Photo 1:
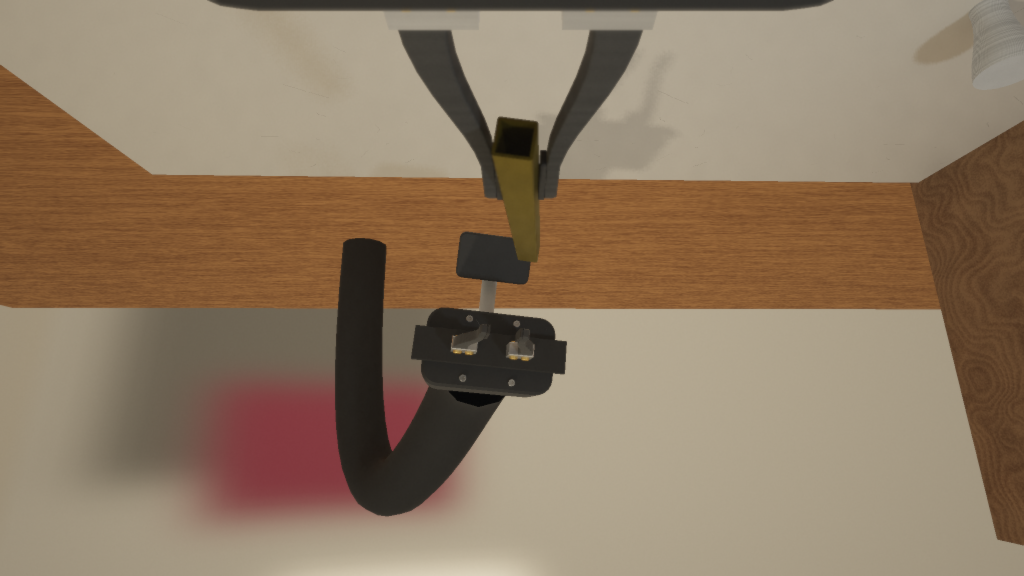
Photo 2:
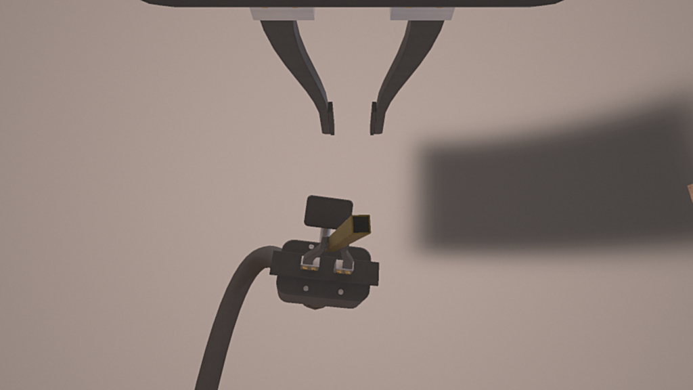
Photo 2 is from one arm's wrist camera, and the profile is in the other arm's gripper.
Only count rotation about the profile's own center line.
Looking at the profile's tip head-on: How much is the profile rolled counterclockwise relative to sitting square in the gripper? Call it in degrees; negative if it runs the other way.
9
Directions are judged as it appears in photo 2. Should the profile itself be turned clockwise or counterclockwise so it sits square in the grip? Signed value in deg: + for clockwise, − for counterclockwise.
9
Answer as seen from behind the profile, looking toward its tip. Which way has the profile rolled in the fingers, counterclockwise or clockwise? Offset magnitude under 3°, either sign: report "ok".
clockwise
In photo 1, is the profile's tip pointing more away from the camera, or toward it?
away
